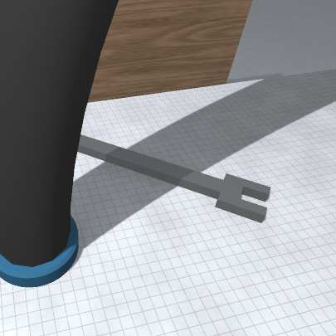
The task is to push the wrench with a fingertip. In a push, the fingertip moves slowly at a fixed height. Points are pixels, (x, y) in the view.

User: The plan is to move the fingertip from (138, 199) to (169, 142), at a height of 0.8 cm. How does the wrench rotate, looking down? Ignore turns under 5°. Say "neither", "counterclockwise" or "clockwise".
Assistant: clockwise
